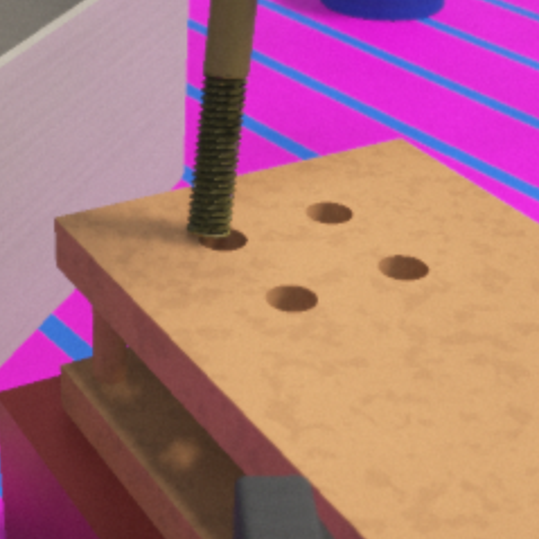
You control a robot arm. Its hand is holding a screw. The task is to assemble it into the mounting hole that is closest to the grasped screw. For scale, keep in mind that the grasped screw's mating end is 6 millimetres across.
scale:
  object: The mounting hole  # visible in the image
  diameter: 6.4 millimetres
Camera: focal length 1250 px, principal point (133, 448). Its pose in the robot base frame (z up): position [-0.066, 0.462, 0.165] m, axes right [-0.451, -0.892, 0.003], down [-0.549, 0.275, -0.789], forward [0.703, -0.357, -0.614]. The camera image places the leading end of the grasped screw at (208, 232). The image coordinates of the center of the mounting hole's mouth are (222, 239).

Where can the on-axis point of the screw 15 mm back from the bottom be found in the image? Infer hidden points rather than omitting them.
(221, 115)
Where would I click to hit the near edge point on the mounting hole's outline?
(222, 251)
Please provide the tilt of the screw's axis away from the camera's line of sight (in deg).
74
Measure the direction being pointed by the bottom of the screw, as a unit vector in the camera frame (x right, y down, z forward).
[-0.08, 0.90, 0.43]
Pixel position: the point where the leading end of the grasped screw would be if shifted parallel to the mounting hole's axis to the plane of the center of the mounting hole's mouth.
(208, 237)
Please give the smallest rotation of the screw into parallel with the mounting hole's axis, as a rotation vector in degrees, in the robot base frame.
[-10, -9, 0]
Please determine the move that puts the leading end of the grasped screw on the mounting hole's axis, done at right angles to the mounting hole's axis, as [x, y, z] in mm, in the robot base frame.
[-1.4, -1.5, 0.0]
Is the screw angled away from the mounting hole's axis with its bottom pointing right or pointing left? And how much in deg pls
4° left
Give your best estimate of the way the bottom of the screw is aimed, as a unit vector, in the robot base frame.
[-0.15, 0.17, -0.97]
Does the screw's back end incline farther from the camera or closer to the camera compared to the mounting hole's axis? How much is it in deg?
12° farther
